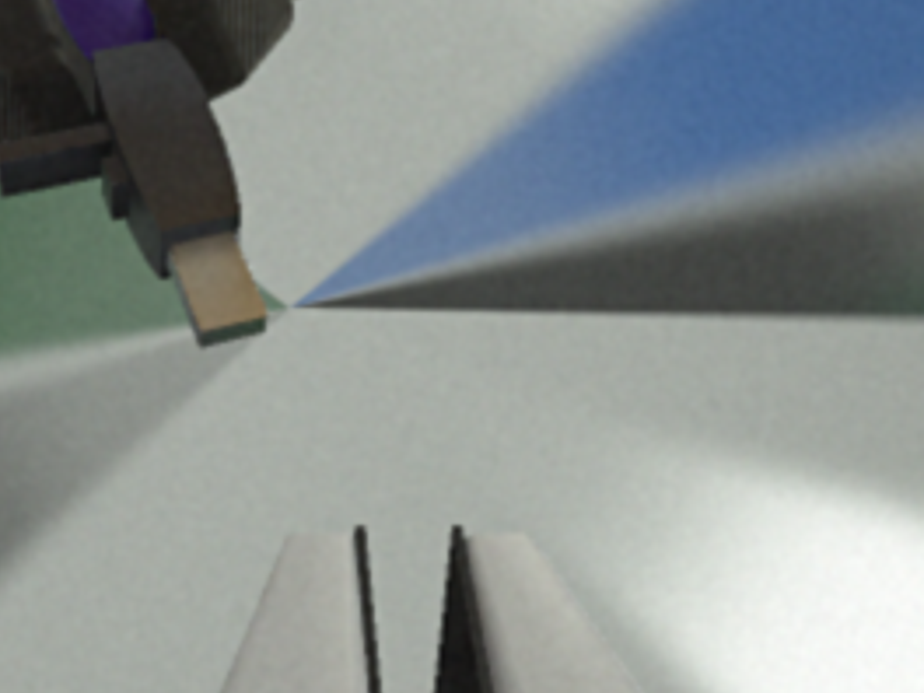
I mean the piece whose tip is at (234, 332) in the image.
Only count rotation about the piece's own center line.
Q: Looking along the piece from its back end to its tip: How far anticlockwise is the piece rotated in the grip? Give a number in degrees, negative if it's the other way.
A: 18
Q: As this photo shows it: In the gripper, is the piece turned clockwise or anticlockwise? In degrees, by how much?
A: 18° clockwise
